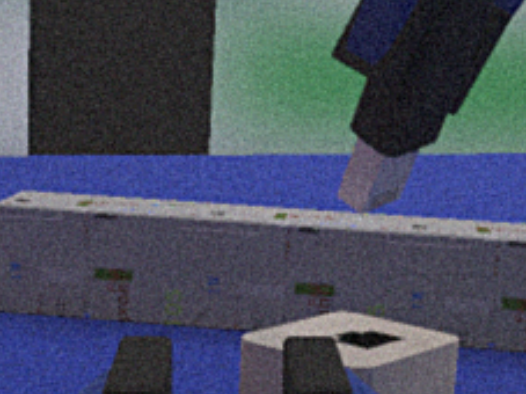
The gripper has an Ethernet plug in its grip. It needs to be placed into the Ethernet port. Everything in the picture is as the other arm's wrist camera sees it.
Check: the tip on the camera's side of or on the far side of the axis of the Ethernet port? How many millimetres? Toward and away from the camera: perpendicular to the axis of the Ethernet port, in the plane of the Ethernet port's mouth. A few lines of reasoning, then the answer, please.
Tip at (368, 197), Ethernet port at (369, 339)
Gap along the axis ≈ 26.3 mm
Pushed straight in, it lands at (358, 329)
Its miss has a component of 9.5 px away from the camera
Scale that way ≈ 1.22 px/mm
Offset = 9.5 / 1.22 = 7.8 mm
Final answer: 7.8 mm to the far side
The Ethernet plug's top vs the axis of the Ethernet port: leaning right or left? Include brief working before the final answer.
Tip at (368, 197)
30 mm back along its center line: (419, 65)
If it were straight, that would be at (380, 39)
The difference has a component of 40.6 px right
At about 5.49 px/mm, that's 40.6 / 5.49 = 7.4 mm
Its top leans asin(7.4 / 30) = 14° that way, so its tip points left
Final answer: right
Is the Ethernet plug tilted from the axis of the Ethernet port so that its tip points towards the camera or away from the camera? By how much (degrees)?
27° away
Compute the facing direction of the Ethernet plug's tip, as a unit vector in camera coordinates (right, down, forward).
[-0.23, 0.72, 0.66]
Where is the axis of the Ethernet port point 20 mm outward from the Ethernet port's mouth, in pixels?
(377, 237)
